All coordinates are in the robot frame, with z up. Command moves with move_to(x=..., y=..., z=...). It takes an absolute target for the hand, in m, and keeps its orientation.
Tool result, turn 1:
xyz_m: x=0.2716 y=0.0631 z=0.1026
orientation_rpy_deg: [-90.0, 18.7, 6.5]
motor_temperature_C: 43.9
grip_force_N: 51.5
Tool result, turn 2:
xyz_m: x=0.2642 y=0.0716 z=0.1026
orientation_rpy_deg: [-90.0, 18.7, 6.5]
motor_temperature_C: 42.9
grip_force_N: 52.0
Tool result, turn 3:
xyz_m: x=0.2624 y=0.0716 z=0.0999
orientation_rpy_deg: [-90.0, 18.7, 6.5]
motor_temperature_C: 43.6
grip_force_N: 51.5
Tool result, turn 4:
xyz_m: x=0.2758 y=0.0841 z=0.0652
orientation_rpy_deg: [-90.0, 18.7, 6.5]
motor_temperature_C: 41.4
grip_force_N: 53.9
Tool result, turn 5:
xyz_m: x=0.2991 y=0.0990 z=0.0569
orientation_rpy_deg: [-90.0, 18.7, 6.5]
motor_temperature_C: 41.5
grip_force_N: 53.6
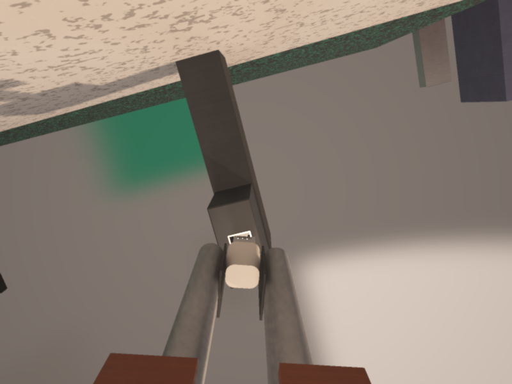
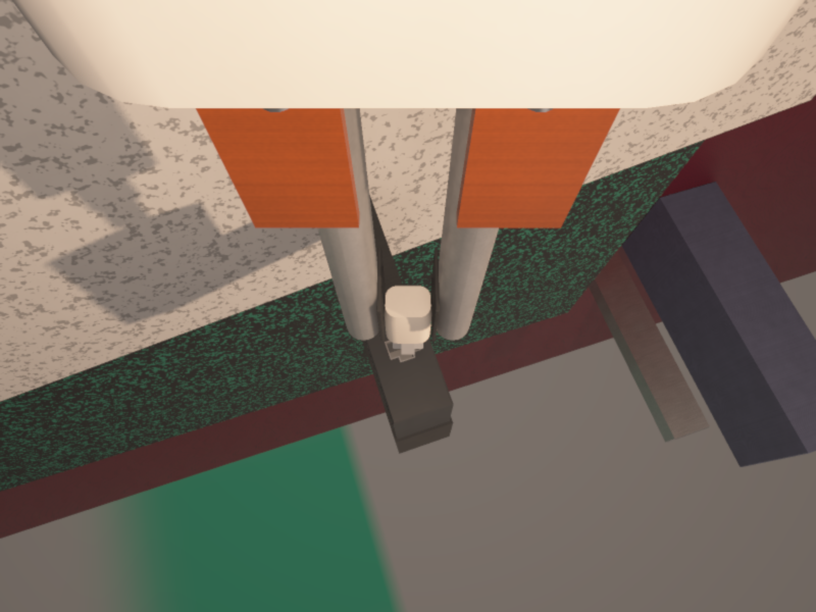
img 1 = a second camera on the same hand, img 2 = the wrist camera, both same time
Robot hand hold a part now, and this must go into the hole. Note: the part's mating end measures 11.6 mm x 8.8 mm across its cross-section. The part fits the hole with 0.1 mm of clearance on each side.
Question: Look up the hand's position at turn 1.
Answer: x=0.2716 y=0.0631 z=0.1026
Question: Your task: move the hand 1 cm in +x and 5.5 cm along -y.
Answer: move_to(x=0.3091, y=0.0440, z=0.0569)
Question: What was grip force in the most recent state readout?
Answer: 53.6 N
